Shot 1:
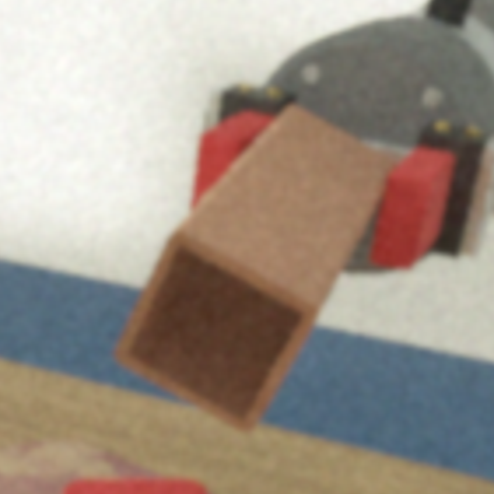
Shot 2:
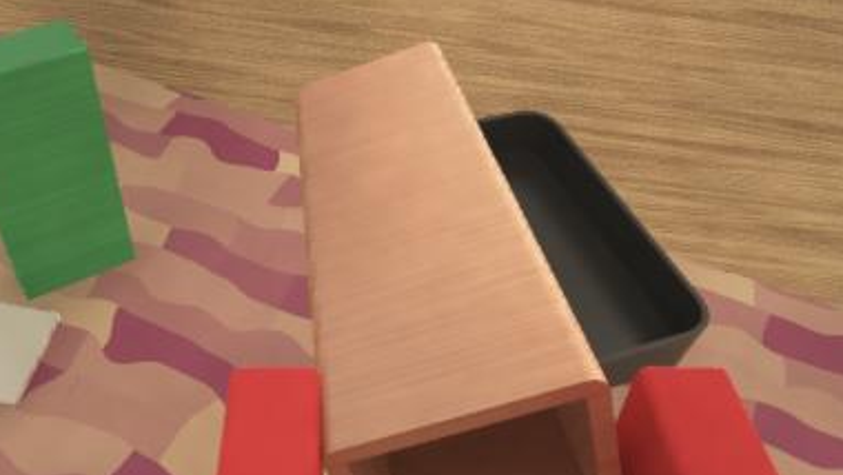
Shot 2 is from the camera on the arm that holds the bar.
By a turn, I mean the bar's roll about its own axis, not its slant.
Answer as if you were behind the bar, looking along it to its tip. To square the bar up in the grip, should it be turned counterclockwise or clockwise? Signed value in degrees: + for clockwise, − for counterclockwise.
18
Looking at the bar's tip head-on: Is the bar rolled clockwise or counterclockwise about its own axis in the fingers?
Clockwise
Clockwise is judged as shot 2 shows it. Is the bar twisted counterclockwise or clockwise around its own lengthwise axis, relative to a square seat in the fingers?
Counterclockwise
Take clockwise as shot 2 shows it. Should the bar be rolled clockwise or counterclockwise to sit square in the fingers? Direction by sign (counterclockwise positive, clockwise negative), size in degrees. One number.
-18
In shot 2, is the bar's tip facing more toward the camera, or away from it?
Away
